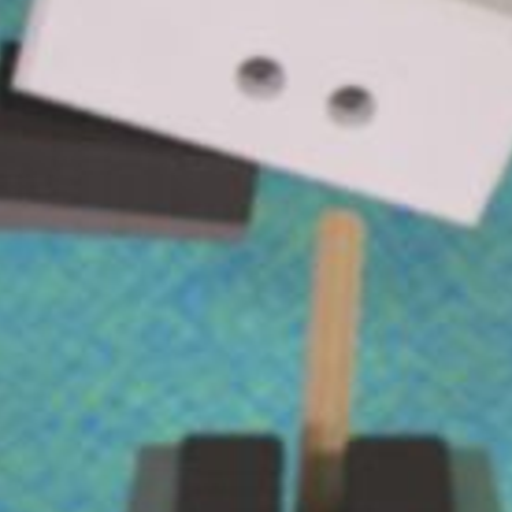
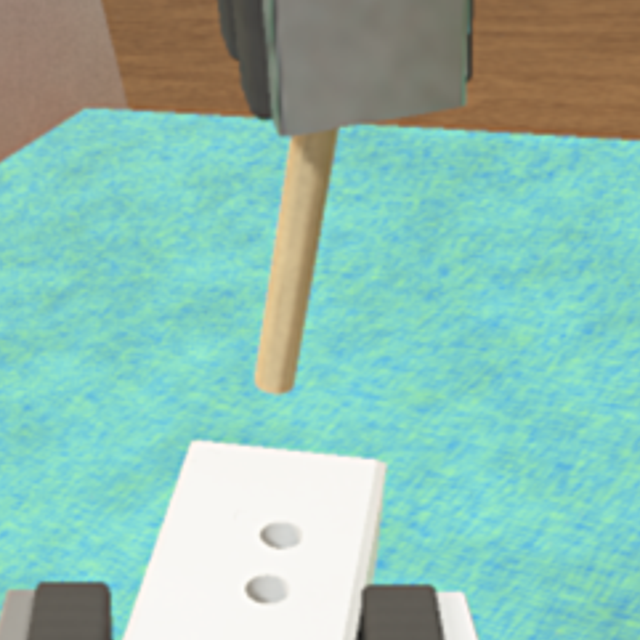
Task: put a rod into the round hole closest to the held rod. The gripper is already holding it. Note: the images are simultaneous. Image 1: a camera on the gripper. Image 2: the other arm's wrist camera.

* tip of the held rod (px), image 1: [340, 225]
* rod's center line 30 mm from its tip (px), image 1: [320, 484]
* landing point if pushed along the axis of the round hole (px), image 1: [345, 94]
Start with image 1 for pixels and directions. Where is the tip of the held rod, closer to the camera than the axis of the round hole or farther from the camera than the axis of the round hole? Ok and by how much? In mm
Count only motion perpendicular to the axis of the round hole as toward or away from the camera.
closer, 1.4 mm
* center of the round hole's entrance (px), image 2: [281, 535]
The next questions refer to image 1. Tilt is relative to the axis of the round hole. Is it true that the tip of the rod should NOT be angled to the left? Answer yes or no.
no
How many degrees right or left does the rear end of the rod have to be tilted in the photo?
2° right.
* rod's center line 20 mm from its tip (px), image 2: [304, 196]
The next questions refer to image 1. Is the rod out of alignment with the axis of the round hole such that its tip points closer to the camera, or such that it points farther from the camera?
closer
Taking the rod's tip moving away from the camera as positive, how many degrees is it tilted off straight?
-6°
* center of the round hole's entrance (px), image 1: [351, 107]
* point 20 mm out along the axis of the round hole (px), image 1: [347, 234]
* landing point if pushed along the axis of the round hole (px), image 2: [269, 539]
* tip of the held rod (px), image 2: [274, 382]
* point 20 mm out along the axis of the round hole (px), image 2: [287, 382]
